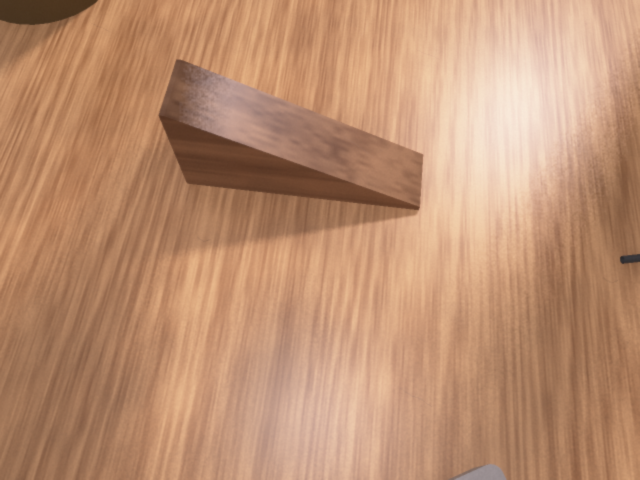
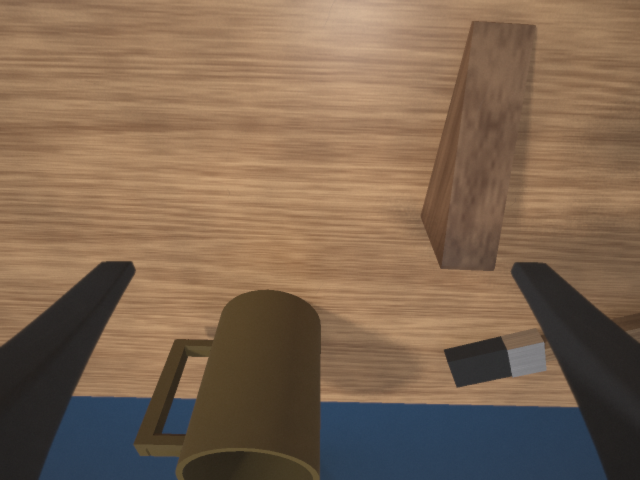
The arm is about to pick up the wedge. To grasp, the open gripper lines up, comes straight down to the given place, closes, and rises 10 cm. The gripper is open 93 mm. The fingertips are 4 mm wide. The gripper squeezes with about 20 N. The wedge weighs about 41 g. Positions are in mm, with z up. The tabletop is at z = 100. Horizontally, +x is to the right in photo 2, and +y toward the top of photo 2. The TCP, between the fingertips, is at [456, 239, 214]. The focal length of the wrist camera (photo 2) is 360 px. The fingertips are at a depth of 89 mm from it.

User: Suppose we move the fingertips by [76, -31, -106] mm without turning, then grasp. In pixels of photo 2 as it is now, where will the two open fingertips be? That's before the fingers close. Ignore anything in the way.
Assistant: [377, 178] and [553, 178]

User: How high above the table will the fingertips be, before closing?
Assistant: 8 mm

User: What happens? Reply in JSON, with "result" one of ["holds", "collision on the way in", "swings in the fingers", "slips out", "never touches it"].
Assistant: {"result": "holds"}
